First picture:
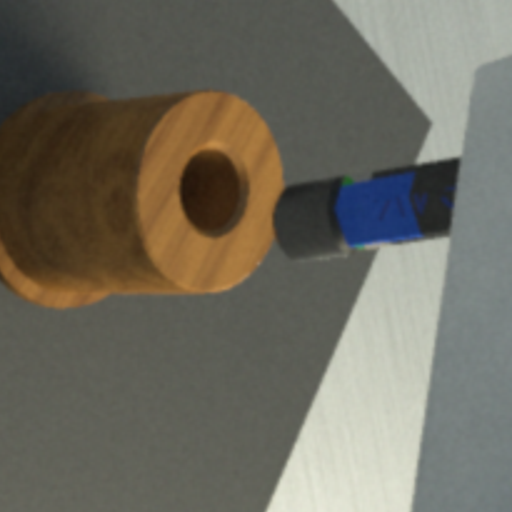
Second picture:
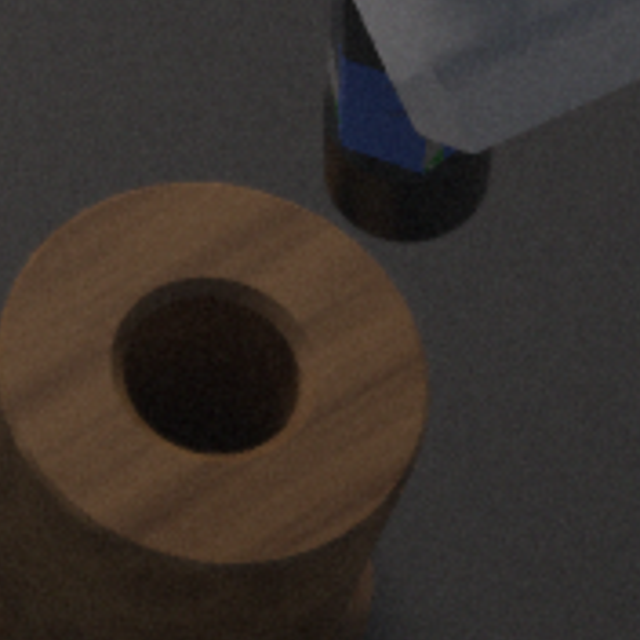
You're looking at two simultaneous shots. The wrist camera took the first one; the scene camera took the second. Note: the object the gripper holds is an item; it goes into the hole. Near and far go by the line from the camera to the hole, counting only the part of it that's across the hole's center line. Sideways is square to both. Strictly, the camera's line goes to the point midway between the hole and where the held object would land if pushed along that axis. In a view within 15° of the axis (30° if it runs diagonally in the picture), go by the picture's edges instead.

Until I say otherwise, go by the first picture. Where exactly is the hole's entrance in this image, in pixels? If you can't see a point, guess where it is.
(215, 189)
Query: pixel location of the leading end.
(289, 224)
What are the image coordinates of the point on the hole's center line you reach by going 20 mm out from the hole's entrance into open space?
(330, 182)
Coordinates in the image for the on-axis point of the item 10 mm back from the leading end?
(361, 212)
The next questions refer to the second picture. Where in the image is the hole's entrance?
(213, 368)
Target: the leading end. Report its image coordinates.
(405, 177)
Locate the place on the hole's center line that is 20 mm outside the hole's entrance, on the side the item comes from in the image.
(272, 205)
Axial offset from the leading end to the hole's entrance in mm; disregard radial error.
19.4 mm
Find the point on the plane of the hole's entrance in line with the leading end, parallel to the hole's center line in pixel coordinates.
(339, 337)
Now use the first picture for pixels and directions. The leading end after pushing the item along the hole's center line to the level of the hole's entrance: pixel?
(176, 228)
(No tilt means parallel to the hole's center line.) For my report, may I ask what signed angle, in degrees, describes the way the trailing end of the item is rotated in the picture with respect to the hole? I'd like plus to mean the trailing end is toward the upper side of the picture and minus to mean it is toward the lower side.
+5.8°
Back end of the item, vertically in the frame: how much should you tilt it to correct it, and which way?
5.8°, down
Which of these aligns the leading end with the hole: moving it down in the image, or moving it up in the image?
Up
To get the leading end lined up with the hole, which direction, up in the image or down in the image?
Up
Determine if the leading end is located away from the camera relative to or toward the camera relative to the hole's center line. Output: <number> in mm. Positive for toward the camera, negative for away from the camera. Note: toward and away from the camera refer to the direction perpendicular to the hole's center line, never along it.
+6.6
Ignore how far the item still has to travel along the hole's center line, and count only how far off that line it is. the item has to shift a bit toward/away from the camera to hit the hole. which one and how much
away, 6.6 mm
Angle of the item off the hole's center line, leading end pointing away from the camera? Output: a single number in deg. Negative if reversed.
-9.4
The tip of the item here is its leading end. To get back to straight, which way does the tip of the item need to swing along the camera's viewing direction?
Away from the camera
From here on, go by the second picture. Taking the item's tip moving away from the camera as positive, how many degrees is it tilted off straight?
6.5°
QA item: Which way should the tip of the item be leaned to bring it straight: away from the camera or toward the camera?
The tip should be leaned 6.5° toward the camera.
